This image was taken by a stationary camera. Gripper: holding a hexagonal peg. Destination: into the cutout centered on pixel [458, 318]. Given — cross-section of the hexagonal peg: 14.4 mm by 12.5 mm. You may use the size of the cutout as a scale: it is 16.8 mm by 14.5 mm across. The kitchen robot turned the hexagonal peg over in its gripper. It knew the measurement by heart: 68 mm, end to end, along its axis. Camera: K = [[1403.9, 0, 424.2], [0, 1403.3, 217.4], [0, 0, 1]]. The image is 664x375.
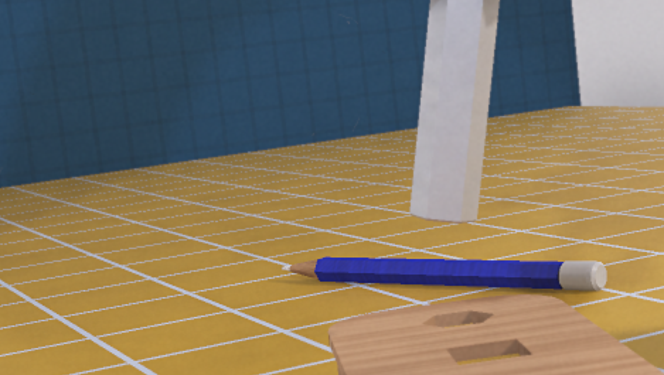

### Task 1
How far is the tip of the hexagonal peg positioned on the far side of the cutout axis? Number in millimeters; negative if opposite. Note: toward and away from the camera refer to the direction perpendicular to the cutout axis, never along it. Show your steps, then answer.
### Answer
Tip at (443,218), cutout at (458,318)
Gap along the axis ≈ 24.9 mm
Pushed straight in, it lands at (454,332)
Its miss has a component of 12.8 px closer to the camera
Scale that way ≈ 0.97 px/mm
Offset = 12.8 / 0.97 = 13.2 mm
=> -13.2

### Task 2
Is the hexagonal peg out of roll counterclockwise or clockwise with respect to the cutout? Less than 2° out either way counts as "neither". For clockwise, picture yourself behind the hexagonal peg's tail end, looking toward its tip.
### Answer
clockwise

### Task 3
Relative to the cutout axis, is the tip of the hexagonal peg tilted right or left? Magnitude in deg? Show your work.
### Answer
Tip at (443,218)
30 mm back along its center line: (457,78)
If it were straight, that would be at (428,78)
The difference has a component of 28.7 px right
At about 4.74 px/mm, that's 28.7 / 4.74 = 6.1 mm
Its tail end leans asin(6.1 / 30) = 12° that way, so its tip points left
=> left, 12°
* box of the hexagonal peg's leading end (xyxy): [413, 214, 472, 223]
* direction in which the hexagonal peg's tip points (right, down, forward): [-0.10, 0.99, 0.12]
